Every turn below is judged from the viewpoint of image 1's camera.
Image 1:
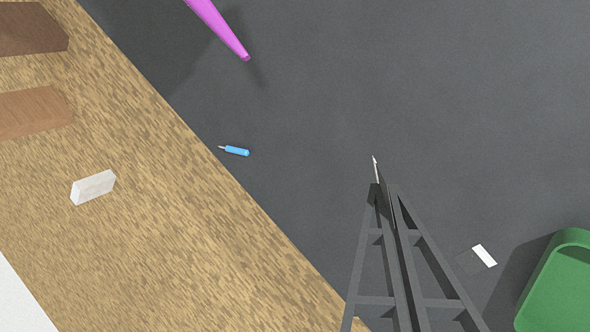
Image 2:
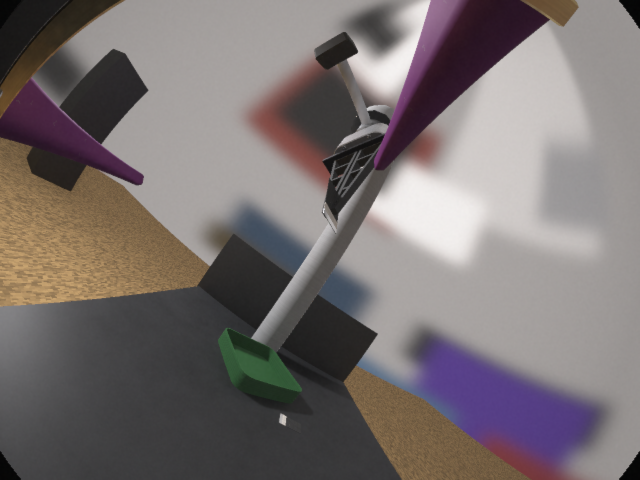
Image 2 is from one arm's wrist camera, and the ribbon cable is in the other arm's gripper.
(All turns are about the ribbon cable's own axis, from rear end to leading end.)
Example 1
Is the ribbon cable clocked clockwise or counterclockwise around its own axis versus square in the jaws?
Counterclockwise
